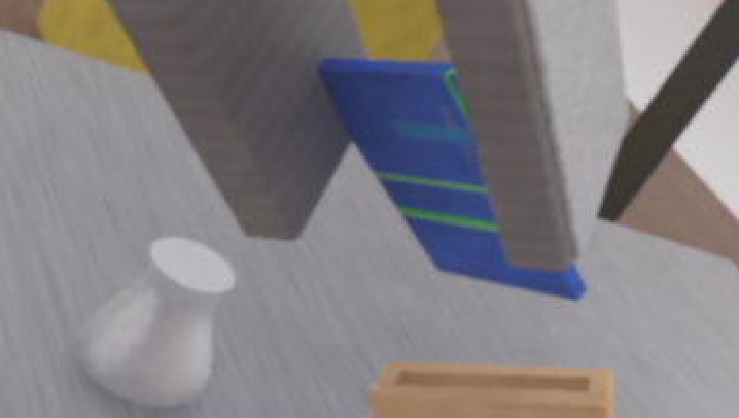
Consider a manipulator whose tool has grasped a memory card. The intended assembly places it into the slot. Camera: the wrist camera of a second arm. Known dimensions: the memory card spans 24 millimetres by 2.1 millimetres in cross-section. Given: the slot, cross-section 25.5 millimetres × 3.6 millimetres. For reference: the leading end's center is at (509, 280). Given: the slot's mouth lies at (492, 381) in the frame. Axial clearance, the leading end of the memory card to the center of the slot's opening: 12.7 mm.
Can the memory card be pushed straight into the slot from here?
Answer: Not yet. Tilt the memory card's back end 21 degrees right and 16 degrees to the far side, pivoting on its leading end. Roll it 31 degrees counterclockwise, as seen from its back end. Move the memory card 3 mm left and 3 mm to the near side. Then push it straight in.
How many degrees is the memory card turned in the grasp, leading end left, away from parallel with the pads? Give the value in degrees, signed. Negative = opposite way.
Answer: -15
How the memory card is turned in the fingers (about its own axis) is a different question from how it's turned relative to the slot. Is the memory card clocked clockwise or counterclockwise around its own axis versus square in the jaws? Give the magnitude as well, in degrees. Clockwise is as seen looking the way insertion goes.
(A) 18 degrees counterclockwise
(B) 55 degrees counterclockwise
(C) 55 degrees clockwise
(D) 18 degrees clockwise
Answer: D
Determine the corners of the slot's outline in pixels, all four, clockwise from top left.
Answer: (400, 370), (591, 377), (588, 391), (392, 384)
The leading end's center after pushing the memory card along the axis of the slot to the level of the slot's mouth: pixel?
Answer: (515, 368)
